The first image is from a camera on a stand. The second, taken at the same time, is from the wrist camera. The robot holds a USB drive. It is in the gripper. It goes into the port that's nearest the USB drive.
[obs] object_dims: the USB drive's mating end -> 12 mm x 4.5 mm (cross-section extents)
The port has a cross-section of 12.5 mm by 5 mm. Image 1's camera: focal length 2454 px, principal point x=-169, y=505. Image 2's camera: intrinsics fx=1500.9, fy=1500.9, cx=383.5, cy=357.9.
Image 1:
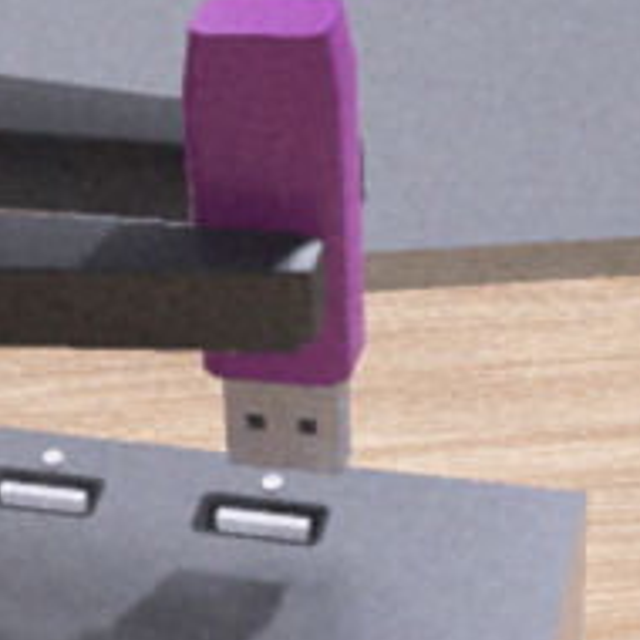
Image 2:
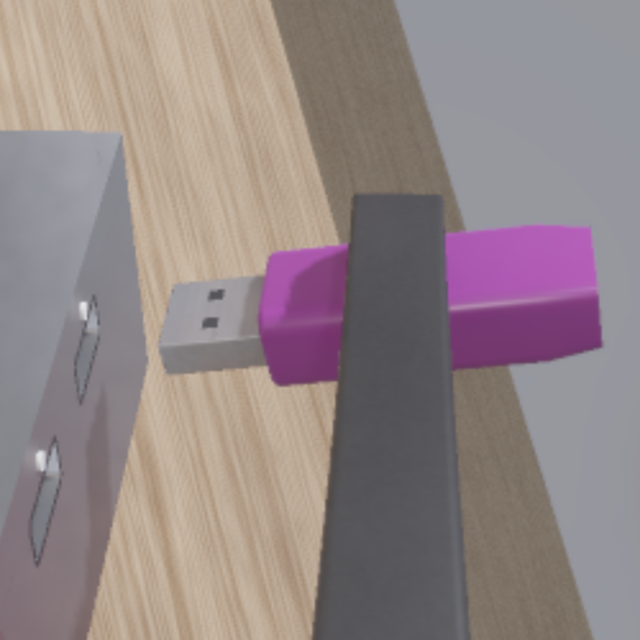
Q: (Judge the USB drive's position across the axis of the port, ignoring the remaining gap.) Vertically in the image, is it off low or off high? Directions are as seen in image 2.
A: High
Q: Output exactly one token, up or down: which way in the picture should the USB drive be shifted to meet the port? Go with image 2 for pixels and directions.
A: down
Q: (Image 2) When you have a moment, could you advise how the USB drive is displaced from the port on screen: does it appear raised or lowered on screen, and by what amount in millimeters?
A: Raised, 2 mm
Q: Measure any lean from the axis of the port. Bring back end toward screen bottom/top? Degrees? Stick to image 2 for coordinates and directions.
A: Toward screen bottom, 6°
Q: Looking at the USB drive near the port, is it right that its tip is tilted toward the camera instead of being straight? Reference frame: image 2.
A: No
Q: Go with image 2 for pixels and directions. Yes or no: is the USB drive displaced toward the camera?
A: No
